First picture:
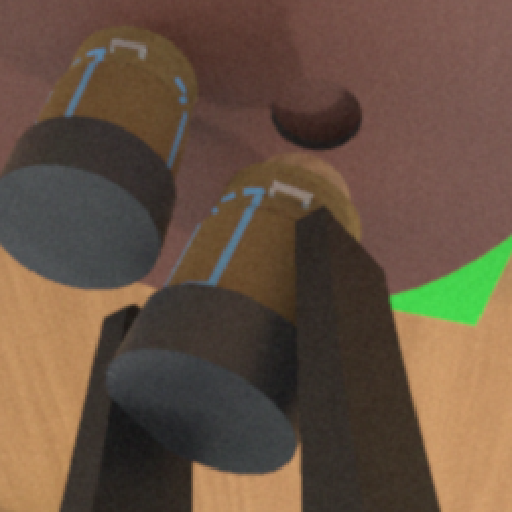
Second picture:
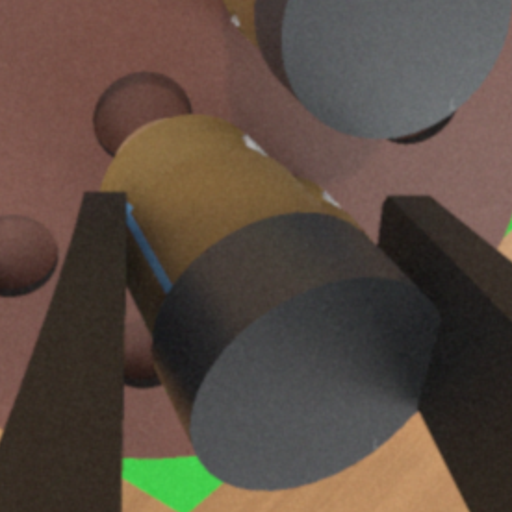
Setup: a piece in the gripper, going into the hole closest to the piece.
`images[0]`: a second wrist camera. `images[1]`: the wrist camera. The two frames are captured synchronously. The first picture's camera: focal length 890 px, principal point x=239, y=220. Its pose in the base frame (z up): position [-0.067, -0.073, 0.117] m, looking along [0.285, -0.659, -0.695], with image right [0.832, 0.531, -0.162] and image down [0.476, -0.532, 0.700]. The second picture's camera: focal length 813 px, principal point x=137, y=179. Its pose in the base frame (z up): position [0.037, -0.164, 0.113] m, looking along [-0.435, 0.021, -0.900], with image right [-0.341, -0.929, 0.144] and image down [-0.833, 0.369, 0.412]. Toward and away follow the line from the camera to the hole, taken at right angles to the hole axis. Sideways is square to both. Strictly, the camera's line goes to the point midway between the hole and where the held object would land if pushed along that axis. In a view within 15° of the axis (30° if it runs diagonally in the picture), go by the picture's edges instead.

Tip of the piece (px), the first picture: x=304, y=188
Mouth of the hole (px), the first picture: x=316, y=115
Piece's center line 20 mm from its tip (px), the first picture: x=265, y=270
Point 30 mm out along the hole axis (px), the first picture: x=297, y=226
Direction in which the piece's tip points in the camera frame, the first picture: [0.35, -0.68, 0.65]
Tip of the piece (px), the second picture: x=163, y=167
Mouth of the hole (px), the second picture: x=143, y=119
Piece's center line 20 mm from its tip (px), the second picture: x=214, y=239
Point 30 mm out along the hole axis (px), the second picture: x=175, y=193
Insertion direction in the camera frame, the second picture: [-0.14, -0.41, 0.90]
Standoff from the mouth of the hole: 20.7 mm
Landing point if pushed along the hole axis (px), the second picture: x=143, y=119
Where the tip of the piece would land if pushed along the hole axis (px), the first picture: x=316, y=115
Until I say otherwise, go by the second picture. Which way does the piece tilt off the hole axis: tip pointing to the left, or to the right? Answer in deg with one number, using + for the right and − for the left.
-7
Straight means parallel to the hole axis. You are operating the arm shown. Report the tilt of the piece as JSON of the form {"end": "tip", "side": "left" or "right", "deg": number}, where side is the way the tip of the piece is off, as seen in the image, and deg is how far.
{"end": "tip", "side": "left", "deg": 7}
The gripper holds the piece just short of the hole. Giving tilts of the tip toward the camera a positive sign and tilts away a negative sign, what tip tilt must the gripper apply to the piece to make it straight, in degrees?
-9°
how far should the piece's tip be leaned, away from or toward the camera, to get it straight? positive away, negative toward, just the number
+9°
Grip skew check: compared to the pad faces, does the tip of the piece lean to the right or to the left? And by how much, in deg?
18° left
